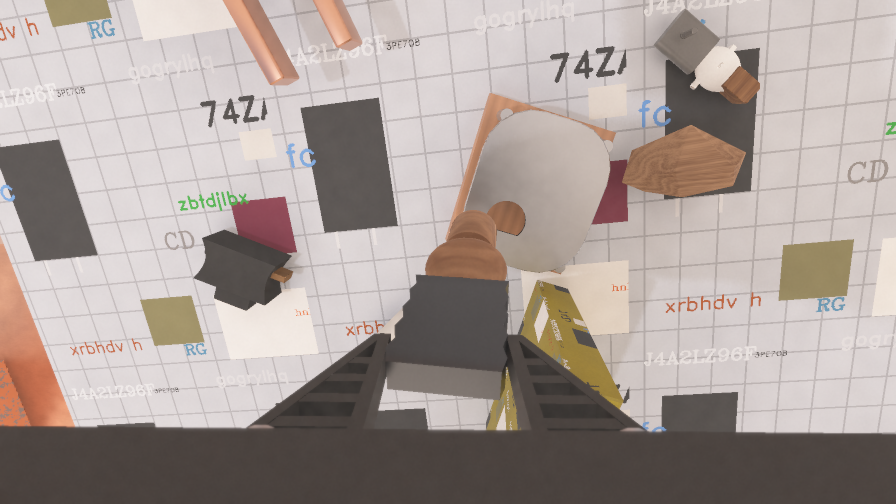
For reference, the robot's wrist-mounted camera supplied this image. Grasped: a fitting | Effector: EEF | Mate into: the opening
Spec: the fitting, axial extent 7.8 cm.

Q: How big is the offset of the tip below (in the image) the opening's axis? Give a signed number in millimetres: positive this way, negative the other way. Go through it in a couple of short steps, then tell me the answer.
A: Tip at (474, 230), opening at (505, 220)
Gap along the axis ≈ 25.0 mm
Pushed straight in, it lands at (471, 216)
Its miss has a component of 4.7 px toward the top of the picture
Scale that way ≈ 2.38 px/mm
Offset = 4.7 / 2.38 = 2.0 mm
So: -2.0
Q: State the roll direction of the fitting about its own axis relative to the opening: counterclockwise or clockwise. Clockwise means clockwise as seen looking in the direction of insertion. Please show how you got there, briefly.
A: Across its tip, its midline runs from (452, 229) to (495, 232)
Matched to the opening, that would run from (453, 224) to (494, 237)
So it's rolled about 15° counterclockwise
So: counterclockwise
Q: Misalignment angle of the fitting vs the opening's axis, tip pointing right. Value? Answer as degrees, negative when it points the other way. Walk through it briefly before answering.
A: Tip at (474, 230)
50 mm back along its center line: (458, 305)
If it were straight, that would be at (484, 278)
The difference has a component of 25.1 px left
At about 3.92 px/mm, that's 25.1 / 3.92 = 6.4 mm
Its rear end leans asin(6.4 / 50) = 7° that way, so its tip points right
So: +7
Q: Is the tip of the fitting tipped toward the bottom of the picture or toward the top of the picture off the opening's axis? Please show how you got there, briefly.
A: Tip at (474, 230)
50 mm back along its center line: (458, 305)
If it were straight, that would be at (484, 278)
The difference has a component of 28.3 px toward the bottom of the picture
At about 3.65 px/mm, that's 28.3 / 3.65 = 7.8 mm
Its rear end leans asin(7.8 / 50) = 9° that way, so its tip points toward the top of the picture
So: up
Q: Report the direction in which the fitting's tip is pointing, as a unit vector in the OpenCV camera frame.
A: [0.13, -0.44, 0.89]
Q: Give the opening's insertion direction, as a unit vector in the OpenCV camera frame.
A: [0.00, -0.30, 0.95]
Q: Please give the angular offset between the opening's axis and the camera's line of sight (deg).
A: 14
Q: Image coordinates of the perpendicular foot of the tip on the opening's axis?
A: (513, 236)
